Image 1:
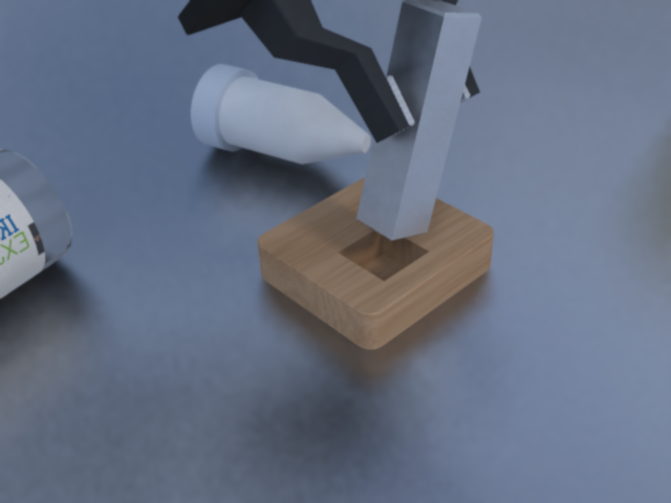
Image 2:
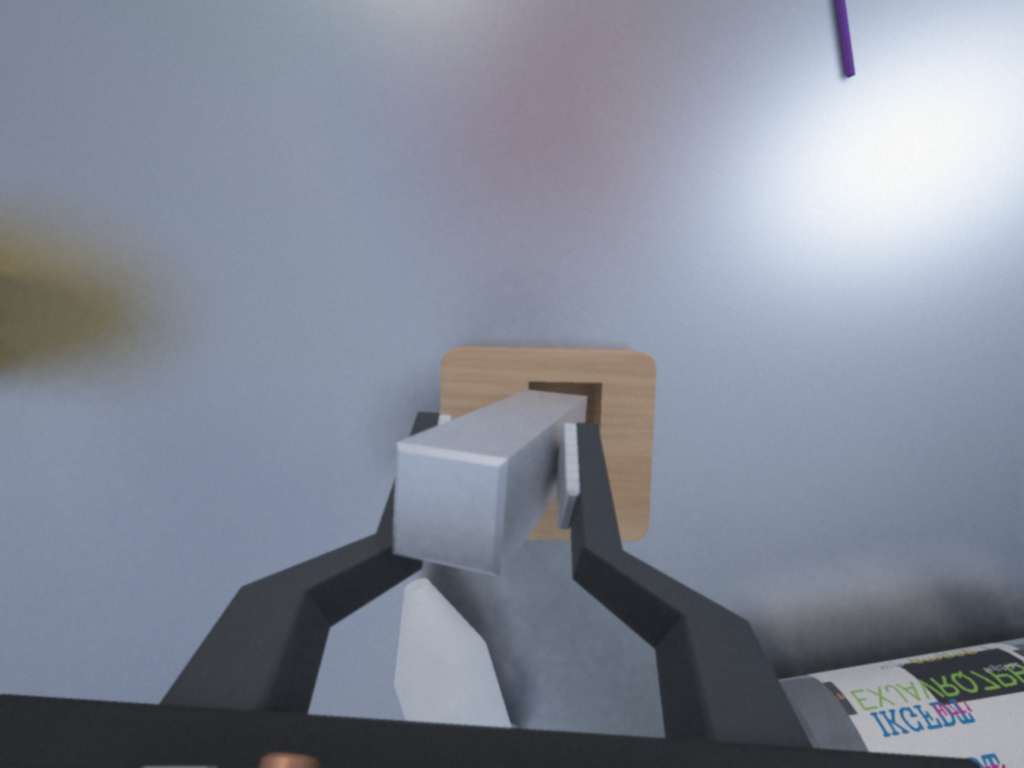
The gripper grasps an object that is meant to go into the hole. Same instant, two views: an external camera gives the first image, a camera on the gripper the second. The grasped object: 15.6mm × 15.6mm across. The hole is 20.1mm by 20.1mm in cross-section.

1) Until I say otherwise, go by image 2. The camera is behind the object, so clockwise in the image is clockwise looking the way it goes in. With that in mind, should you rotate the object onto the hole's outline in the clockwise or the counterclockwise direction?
Rotate it in the counterclockwise direction.
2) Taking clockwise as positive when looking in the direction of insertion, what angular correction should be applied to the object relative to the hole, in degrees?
-2.9°
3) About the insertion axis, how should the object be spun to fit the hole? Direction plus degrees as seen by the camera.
CCW 2.9°
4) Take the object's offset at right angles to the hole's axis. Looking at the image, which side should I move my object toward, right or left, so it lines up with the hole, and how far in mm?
Right, 3 mm
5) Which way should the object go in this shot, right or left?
It should go right.
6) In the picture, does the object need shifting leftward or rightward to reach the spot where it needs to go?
It needs shifting rightward.
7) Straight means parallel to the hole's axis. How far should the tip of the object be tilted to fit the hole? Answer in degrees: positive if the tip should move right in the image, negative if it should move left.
-16.9°
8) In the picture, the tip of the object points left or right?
right
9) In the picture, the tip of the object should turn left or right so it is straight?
left
